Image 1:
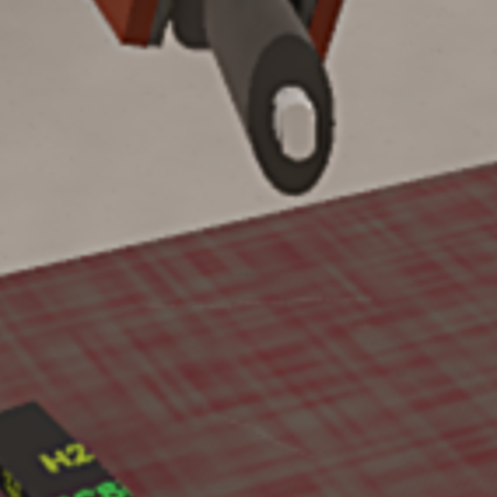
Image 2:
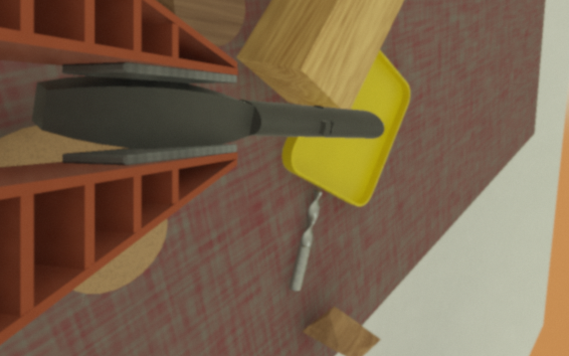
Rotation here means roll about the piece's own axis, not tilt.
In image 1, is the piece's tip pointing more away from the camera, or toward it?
Toward

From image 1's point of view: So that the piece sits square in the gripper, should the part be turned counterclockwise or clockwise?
Clockwise
